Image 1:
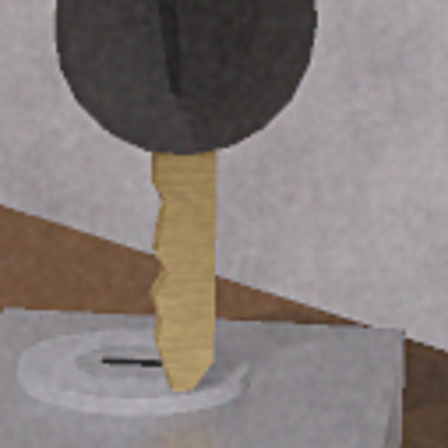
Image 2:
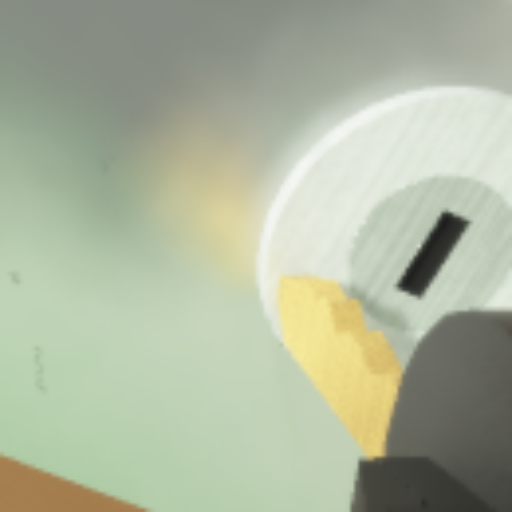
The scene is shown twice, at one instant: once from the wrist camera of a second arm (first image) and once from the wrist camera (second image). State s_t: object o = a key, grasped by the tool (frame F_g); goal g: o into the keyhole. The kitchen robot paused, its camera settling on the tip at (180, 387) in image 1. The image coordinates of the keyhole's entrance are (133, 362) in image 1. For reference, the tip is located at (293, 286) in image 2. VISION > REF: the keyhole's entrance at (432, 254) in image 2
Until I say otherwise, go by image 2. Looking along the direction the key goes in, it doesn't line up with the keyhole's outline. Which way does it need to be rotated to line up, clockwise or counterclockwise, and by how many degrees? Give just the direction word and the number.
clockwise 23
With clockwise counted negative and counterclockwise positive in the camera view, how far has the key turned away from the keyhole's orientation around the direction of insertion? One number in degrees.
+23°
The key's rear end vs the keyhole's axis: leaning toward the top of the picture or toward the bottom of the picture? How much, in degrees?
0 degrees
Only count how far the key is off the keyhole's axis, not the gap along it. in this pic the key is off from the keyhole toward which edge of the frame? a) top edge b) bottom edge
b
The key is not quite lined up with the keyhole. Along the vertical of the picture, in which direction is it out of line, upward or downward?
Downward
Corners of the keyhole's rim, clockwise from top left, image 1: (103, 357), (165, 361), (162, 367), (100, 364)
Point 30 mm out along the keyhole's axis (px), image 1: (136, 89)
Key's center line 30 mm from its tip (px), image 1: (184, 106)
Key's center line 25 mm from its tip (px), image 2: (408, 434)
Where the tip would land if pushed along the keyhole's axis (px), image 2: (292, 286)
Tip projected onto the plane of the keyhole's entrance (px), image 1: (180, 389)
